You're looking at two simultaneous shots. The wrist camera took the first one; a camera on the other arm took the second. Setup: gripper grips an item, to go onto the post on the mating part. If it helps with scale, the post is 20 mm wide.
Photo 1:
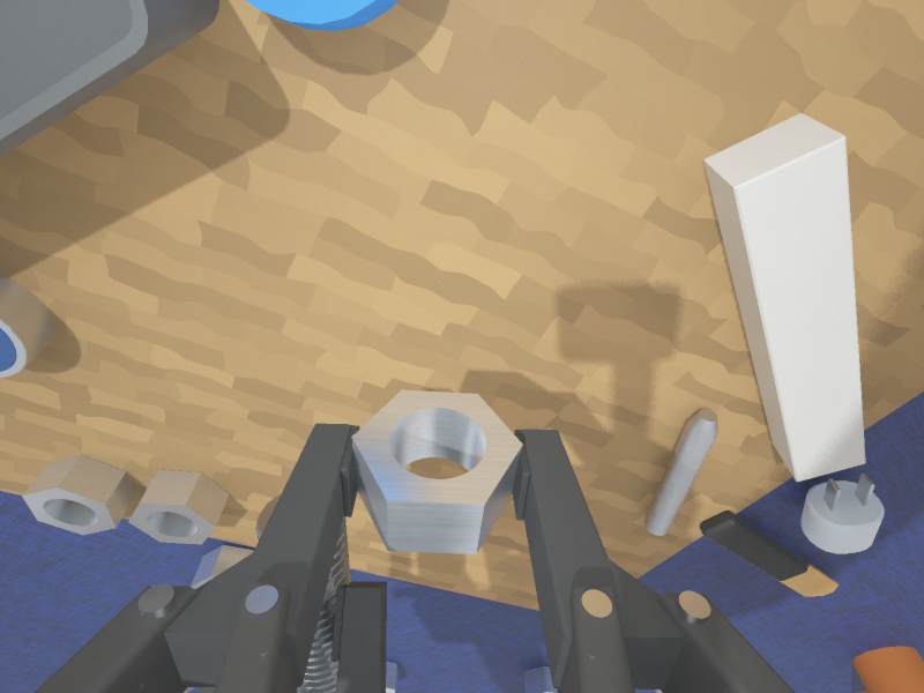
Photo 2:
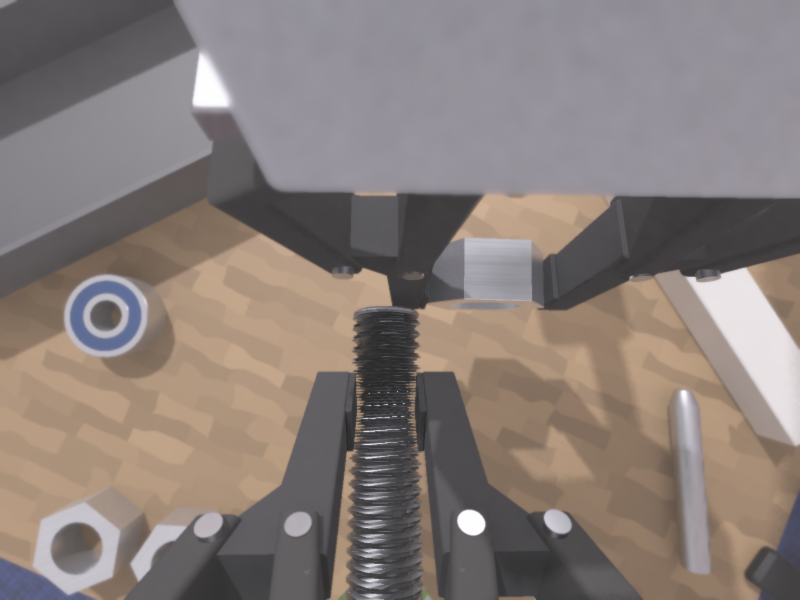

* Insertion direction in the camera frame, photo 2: [0.00, 0.97, -0.24]
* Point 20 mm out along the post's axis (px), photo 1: [291, 446]
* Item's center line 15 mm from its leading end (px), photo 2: [484, 258]
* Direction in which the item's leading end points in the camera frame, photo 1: [-0.08, 0.81, 0.58]
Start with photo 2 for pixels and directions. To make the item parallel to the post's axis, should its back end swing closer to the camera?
No
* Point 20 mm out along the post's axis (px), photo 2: [386, 248]
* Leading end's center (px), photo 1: [434, 491]
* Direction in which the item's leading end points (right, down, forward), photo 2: [-0.03, 0.99, -0.12]
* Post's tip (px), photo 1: [301, 514]
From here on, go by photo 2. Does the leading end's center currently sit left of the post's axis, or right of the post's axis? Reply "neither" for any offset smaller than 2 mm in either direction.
Right
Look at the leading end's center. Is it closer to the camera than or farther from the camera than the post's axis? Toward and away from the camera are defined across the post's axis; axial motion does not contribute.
Farther
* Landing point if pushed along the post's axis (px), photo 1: [434, 501]
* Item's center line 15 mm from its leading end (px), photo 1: [437, 447]
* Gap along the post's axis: 3.3 mm
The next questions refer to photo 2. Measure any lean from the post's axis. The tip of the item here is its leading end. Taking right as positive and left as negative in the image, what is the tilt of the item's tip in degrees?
-2°
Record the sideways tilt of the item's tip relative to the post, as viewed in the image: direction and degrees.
Left, 2°
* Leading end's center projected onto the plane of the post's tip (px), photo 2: [485, 316]
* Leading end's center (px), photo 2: [484, 306]
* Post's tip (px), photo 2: [386, 312]
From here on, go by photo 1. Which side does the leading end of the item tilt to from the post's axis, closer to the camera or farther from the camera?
Farther
